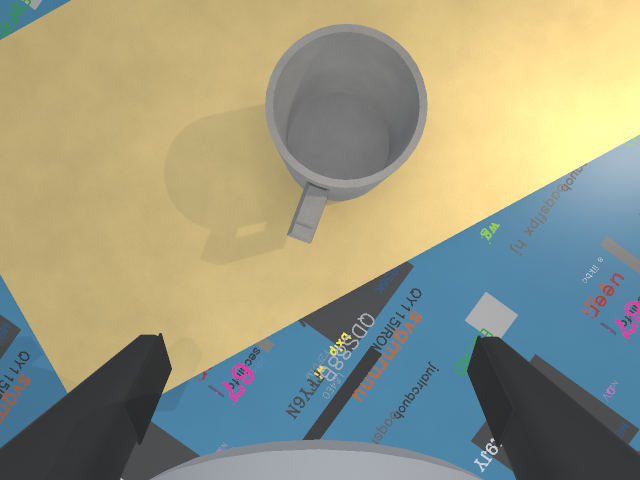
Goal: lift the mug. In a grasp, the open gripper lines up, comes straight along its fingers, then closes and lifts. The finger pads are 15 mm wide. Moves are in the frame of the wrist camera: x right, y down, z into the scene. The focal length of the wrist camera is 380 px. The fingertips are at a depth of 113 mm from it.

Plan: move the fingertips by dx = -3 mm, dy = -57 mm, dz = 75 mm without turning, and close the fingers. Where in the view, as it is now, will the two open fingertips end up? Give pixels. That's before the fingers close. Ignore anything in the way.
(221, 193) and (404, 194)

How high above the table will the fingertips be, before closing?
59 mm

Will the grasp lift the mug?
Yes
